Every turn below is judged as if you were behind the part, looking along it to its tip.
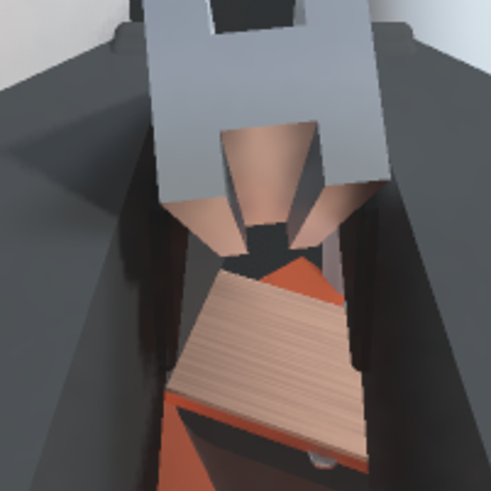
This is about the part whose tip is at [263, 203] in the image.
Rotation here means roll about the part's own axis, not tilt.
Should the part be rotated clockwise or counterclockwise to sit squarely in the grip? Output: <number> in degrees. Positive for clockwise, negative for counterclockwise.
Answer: 6
